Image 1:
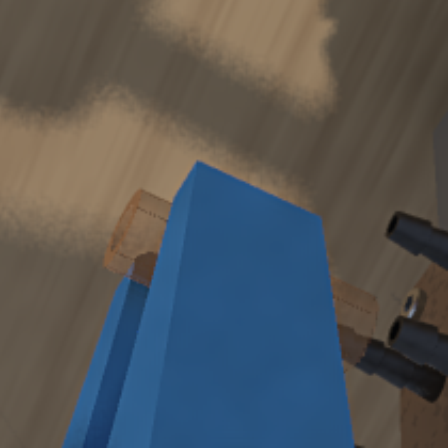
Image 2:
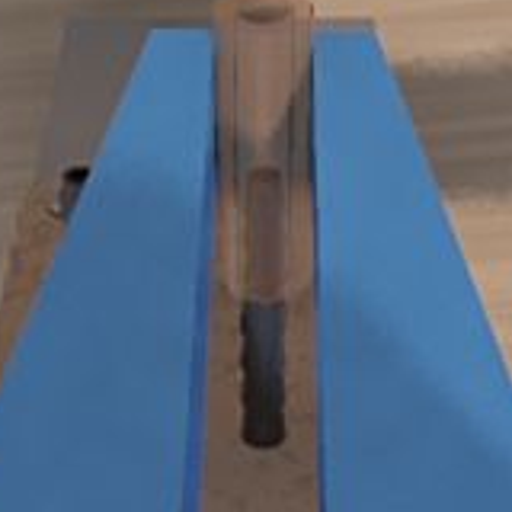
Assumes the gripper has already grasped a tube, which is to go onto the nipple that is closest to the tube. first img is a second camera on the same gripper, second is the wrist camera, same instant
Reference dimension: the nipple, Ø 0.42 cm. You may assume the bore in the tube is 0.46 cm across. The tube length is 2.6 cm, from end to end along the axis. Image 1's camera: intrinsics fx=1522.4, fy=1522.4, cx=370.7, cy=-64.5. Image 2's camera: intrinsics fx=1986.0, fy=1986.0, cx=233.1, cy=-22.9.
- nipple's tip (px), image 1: [395, 330]
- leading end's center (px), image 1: [359, 334]
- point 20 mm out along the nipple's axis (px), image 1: [217, 250]
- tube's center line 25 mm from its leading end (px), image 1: [129, 230]
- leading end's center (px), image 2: [264, 274]
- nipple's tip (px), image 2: [262, 291]
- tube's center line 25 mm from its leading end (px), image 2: [262, 17]
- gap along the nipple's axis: 4.1 mm
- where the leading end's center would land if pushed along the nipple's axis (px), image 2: [264, 313]
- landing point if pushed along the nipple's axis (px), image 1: [396, 350]
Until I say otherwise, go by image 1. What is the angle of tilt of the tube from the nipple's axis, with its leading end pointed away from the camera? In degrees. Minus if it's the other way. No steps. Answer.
0
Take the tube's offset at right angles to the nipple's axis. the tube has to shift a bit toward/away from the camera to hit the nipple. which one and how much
away, 2.6 mm
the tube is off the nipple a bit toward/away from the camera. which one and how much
toward, 2.6 mm
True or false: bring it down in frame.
False
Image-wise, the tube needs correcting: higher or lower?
Higher
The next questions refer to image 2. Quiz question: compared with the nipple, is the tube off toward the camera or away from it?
Toward it
